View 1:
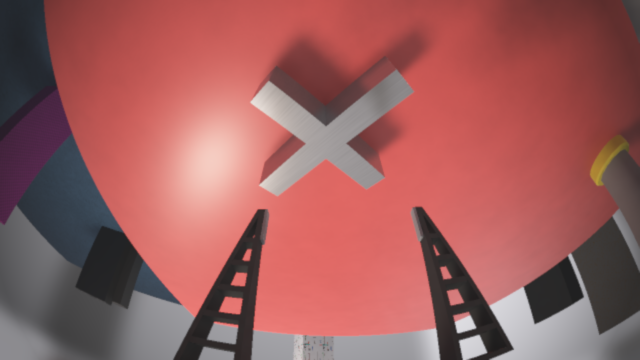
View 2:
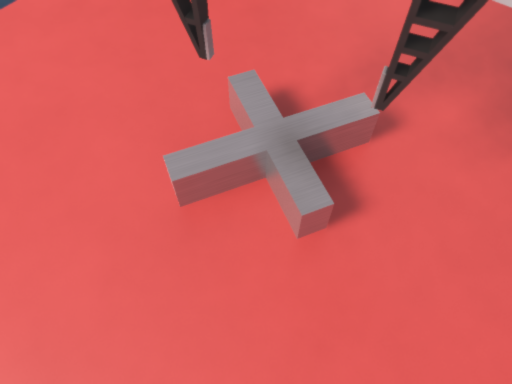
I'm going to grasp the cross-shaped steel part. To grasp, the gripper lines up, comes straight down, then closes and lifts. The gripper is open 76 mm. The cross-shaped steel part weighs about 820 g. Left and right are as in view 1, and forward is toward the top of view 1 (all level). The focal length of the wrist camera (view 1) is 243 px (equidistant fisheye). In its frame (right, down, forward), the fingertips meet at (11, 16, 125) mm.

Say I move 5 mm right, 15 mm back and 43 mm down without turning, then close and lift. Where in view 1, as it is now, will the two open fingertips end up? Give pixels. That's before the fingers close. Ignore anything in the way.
(288, 176) and (397, 175)

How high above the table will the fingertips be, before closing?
33 mm

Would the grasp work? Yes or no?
No

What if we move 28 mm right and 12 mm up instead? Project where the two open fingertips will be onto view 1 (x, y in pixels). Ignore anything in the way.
(321, 232) and (461, 225)

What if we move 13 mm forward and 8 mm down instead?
(267, 182) and (414, 181)

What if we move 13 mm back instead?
(272, 225) and (405, 222)

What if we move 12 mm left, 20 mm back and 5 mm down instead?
(256, 224) and (381, 223)
